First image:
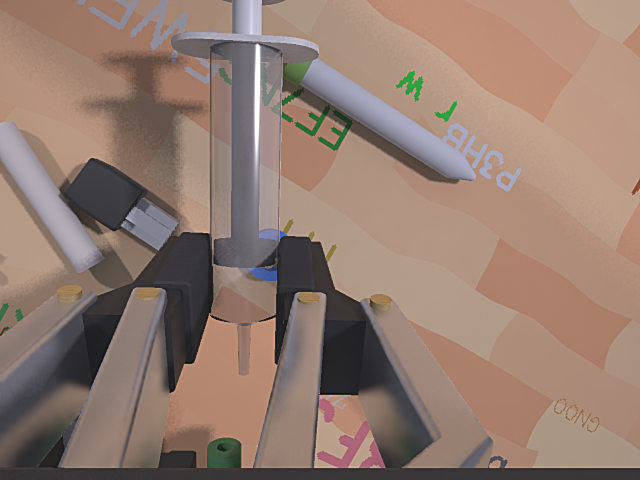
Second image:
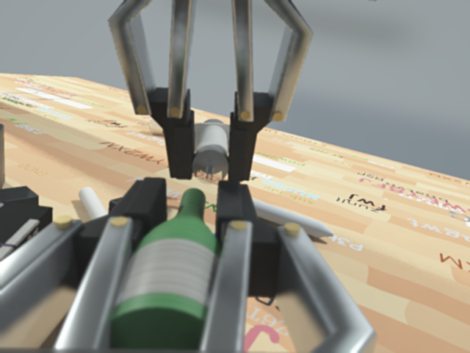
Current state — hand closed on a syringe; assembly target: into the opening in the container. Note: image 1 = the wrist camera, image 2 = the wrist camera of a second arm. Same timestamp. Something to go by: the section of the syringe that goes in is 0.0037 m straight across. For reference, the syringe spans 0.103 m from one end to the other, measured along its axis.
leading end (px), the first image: [243, 373]
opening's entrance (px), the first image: [224, 446]
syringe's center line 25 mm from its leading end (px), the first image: [244, 286]
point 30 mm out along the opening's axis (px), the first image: [225, 349]
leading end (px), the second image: [209, 178]
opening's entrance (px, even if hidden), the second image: [193, 198]
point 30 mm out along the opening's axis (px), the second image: [199, 172]
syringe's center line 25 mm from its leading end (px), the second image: [210, 163]
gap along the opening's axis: 23.0 mm
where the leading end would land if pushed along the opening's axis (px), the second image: [206, 198]
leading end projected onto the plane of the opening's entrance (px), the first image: [242, 447]
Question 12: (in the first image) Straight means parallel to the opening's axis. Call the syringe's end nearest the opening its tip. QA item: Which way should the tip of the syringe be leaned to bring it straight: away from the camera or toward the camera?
The tip should be leaned 3.2° away from the camera.
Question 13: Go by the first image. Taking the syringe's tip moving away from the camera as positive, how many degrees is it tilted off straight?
-3.2°
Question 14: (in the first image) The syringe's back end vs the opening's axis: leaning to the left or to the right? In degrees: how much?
0.6° left
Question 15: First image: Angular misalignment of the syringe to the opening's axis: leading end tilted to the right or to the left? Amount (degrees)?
0.6° right
